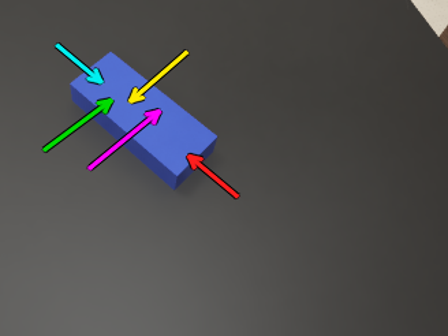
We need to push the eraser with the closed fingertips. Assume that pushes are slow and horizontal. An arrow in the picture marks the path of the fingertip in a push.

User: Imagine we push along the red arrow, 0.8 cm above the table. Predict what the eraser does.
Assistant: It slides along with almost no turn.
